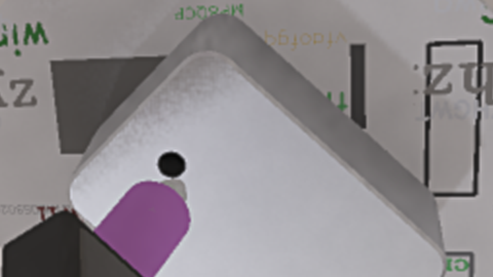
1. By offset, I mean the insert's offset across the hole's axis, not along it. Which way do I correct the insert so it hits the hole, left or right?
left
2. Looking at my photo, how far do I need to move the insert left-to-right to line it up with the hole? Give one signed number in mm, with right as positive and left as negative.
-1.8 mm
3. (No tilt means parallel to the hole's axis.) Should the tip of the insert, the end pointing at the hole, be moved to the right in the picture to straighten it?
No
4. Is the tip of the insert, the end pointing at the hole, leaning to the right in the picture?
Yes
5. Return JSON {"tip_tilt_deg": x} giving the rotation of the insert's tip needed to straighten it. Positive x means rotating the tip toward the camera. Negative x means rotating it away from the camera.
{"tip_tilt_deg": -10}
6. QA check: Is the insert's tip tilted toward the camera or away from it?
The tip is tilted 10° toward the camera.
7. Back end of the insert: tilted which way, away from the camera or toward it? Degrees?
Away from the camera, 10°
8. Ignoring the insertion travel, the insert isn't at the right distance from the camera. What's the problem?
It's too close to the camera.
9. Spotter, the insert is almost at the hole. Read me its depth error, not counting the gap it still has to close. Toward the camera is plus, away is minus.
+10.9 mm
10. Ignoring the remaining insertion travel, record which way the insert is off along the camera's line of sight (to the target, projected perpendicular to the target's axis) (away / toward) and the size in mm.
Toward, 10.9 mm
